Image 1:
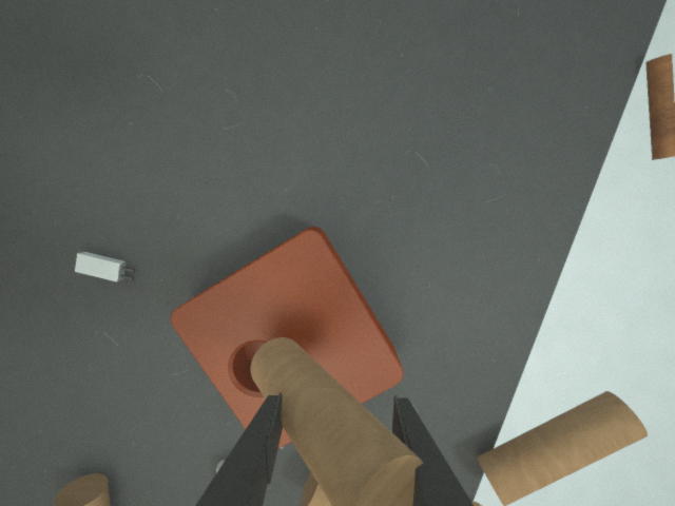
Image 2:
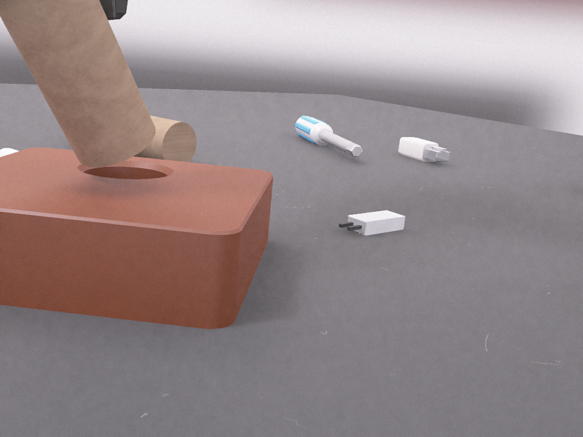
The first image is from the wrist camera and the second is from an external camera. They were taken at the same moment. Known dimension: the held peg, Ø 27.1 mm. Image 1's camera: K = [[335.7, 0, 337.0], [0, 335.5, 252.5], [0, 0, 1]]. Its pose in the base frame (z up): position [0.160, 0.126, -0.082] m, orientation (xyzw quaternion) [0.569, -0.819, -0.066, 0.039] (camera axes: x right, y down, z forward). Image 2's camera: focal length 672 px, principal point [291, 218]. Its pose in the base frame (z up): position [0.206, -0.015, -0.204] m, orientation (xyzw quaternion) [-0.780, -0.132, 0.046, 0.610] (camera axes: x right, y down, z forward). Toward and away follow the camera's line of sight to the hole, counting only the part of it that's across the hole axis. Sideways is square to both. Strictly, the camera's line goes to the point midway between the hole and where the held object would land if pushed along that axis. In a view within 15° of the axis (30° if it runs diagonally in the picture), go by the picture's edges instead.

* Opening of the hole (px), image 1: [258, 369]
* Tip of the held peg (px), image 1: [277, 363]
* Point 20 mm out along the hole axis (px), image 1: [248, 389]
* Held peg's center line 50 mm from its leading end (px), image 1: [324, 420]
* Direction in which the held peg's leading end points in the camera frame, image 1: [-0.51, -0.15, 0.85]
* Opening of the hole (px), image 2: [126, 169]
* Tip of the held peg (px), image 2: [116, 142]
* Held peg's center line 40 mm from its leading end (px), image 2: [61, 30]
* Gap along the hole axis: 12 mm
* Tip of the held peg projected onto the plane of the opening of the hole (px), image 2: [116, 177]
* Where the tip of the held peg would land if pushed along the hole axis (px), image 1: [281, 352]

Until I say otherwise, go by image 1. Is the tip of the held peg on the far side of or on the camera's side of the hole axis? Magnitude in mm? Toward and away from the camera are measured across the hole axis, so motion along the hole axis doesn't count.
Camera's side, 14 mm
